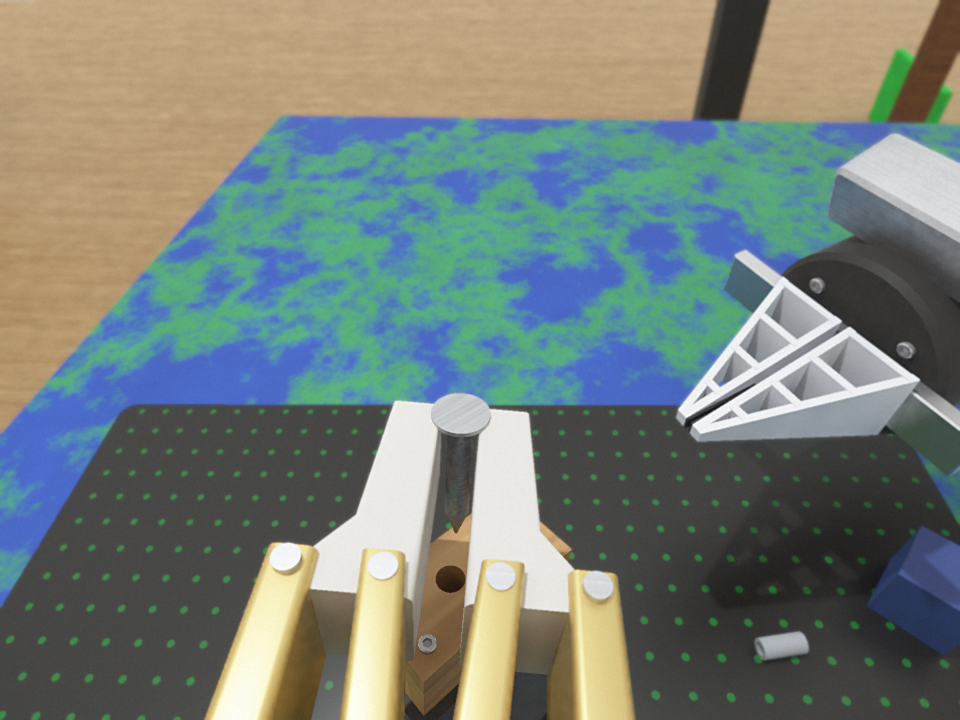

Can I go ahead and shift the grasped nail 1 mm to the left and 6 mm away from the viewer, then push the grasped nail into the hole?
No. That move goes the wrong way. Swing the grasped nail's rear end 2 degrees toward the viewer, pivoting on its tip. Shift the grasped nail 1 mm to the left and 6 mm toward the viewer. Then guide it straight in.
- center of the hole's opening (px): [450, 578]
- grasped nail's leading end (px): [456, 531]
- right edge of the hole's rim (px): [465, 579]
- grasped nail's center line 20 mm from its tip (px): [458, 475]
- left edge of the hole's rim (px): [435, 578]
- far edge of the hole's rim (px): [451, 565]
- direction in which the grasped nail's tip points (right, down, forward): [-0.05, 0.80, 0.60]
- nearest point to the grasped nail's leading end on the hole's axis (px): [451, 554]
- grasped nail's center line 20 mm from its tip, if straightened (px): [458, 478]
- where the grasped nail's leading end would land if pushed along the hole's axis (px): [454, 556]
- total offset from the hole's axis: 6 mm
